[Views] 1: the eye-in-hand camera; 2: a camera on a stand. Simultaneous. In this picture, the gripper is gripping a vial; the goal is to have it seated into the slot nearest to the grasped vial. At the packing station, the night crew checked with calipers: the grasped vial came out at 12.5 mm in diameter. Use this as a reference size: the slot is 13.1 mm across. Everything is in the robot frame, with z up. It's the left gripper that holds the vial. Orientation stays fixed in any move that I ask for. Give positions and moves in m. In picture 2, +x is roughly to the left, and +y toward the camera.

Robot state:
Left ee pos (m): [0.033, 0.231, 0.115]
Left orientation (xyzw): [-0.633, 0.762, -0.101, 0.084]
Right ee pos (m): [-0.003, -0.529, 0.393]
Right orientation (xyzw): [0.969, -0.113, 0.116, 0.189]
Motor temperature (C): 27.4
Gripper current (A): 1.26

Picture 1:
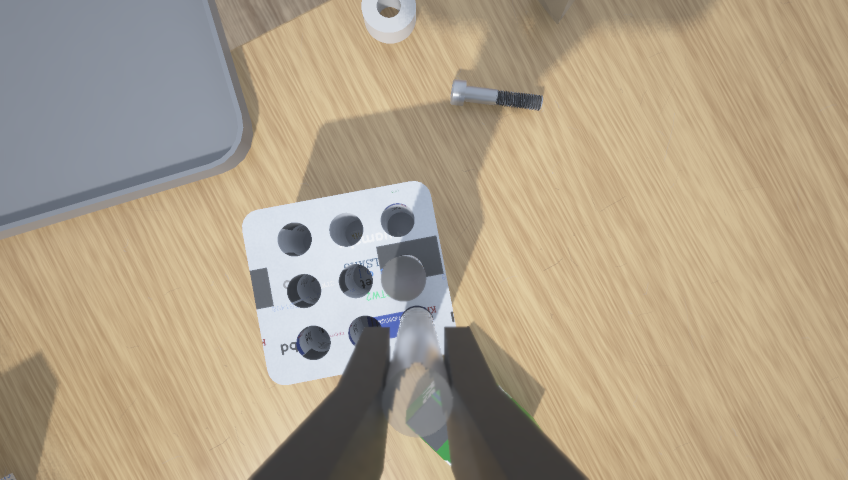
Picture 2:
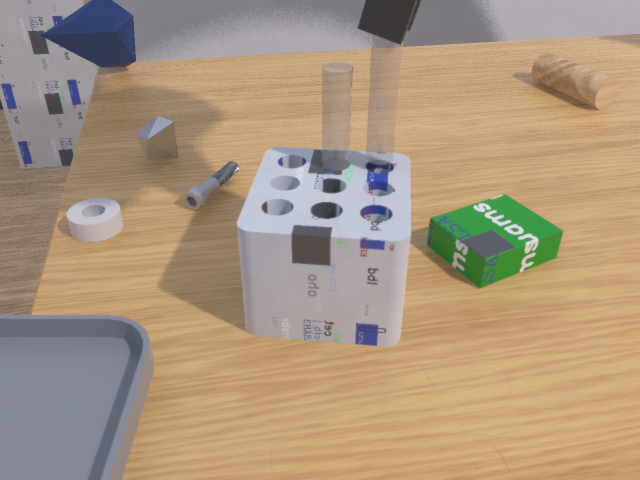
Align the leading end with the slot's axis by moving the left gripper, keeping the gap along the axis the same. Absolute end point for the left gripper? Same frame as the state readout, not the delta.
[0.033, 0.231, 0.115]
